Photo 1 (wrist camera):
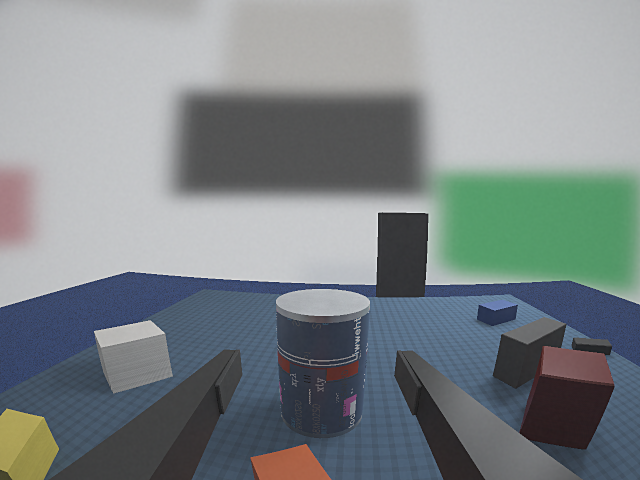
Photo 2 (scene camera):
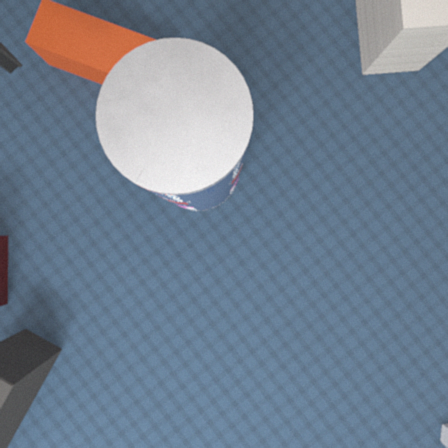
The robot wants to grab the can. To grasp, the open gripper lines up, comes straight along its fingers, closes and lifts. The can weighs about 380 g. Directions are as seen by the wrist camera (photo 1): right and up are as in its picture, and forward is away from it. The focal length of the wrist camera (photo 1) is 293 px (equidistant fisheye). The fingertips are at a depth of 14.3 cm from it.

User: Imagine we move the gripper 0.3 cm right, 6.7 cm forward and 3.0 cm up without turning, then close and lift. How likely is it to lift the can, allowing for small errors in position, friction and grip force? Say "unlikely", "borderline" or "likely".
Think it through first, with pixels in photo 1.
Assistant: Open fingertips: (266, 287) and (378, 288)
Their height above the table: 12.4 cm
Way in: clear.
Between the pads: nothing. They close 0.6 cm to the side of it.
Answer: unlikely
